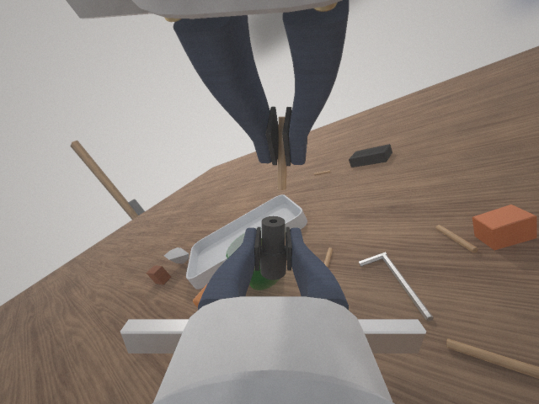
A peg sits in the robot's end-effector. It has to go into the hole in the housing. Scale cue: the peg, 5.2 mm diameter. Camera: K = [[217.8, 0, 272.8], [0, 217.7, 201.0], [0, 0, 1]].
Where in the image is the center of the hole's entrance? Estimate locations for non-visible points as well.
(273,221)
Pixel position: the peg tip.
(281,189)
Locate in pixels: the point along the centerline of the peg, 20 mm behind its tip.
(282,154)
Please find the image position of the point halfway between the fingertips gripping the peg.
(283,153)
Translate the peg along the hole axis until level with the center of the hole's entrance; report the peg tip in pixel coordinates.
(281,223)
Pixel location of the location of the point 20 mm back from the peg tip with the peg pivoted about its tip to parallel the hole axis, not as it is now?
(282,154)
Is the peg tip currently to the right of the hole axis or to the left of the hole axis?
right
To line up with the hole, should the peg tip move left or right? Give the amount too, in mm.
left, 5 mm
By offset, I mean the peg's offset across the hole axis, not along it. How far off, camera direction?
3 mm too close to the camera.
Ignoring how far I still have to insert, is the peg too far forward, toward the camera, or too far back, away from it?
It's too far forward.
